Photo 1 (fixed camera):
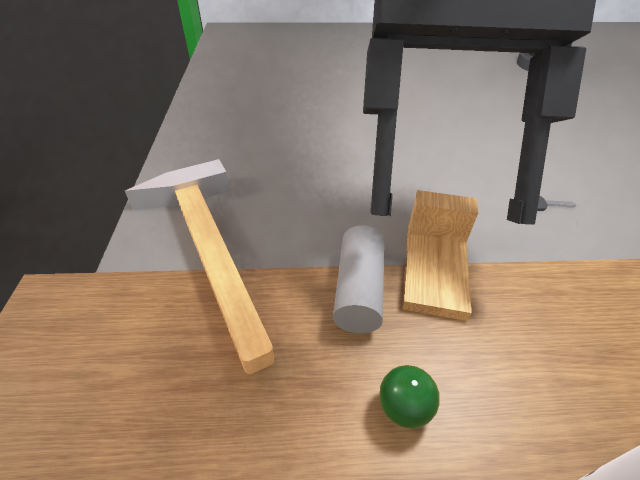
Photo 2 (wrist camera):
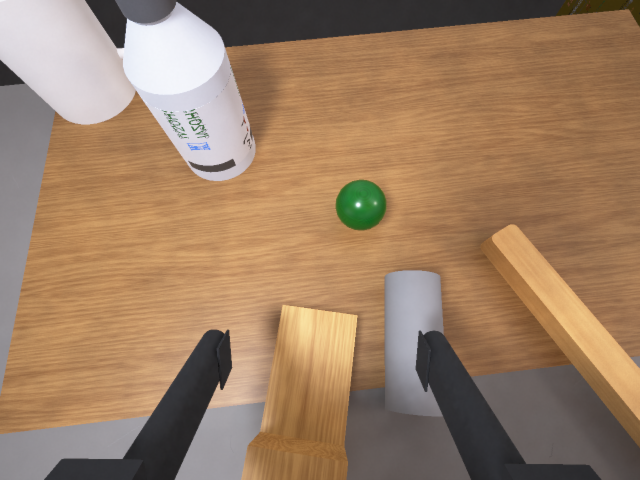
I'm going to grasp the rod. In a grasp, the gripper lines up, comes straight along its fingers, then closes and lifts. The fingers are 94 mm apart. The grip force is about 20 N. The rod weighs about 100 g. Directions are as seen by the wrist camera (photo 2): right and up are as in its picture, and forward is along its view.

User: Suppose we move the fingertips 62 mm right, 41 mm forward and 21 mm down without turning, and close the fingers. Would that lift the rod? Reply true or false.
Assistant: false

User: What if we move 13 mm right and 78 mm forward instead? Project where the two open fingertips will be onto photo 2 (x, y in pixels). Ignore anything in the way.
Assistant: [276, 314] and [403, 315]

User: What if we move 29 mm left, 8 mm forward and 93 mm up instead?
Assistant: [180, 168] and [358, 168]
